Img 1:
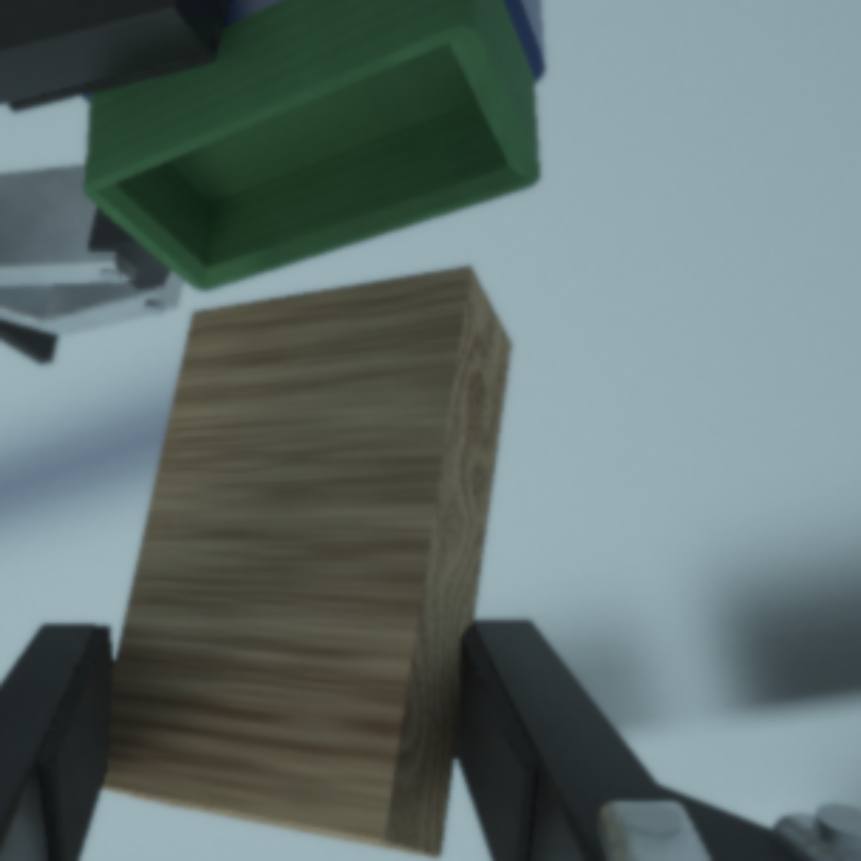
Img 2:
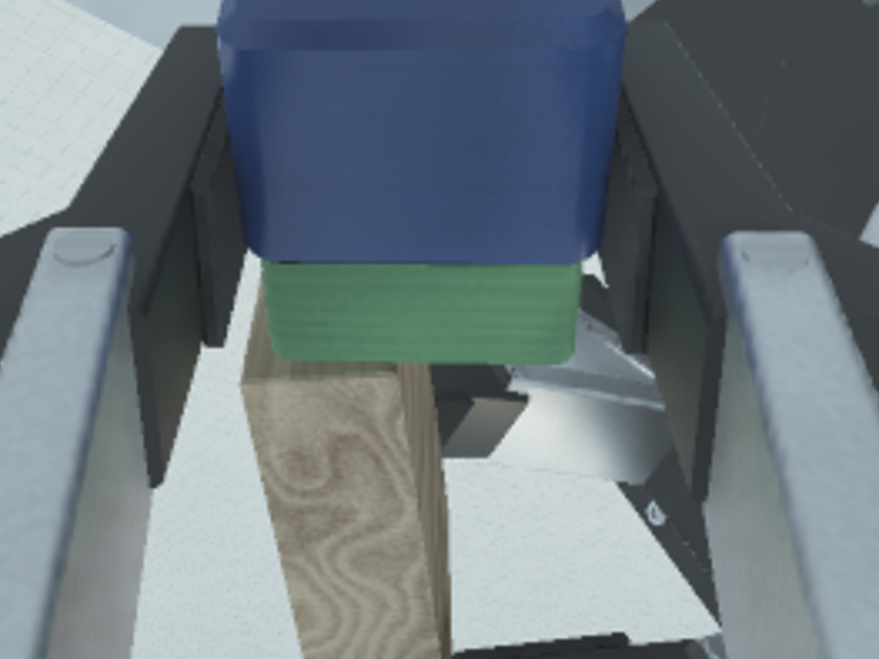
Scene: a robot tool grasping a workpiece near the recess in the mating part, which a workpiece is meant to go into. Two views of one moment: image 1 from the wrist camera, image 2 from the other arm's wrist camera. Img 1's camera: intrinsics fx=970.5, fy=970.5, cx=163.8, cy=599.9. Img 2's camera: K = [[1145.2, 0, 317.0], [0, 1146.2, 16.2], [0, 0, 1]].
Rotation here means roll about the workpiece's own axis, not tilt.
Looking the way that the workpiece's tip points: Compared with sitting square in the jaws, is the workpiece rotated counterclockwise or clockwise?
counterclockwise
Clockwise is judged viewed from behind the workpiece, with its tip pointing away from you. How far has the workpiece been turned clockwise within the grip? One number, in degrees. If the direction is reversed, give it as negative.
-27
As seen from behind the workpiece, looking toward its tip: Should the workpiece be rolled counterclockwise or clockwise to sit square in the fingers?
clockwise
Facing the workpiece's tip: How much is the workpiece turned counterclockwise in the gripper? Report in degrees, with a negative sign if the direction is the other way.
-27
